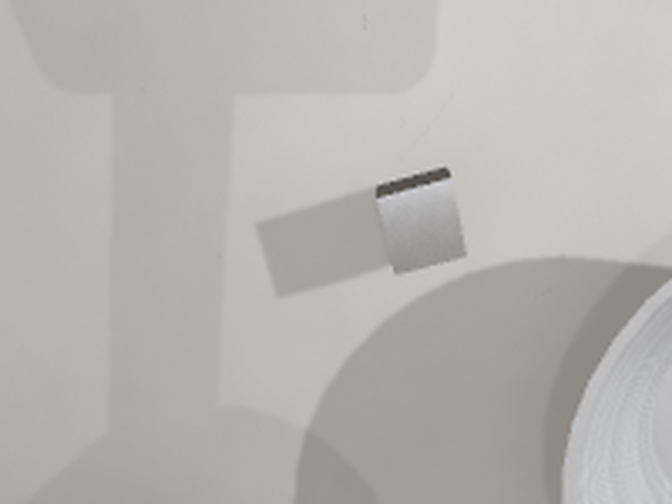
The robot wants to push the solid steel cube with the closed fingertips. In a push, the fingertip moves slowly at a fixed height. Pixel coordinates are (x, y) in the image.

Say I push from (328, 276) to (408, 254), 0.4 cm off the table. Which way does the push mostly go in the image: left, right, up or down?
right

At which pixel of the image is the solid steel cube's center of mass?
(421, 220)

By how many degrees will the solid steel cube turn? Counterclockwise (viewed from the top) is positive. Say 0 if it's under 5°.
52
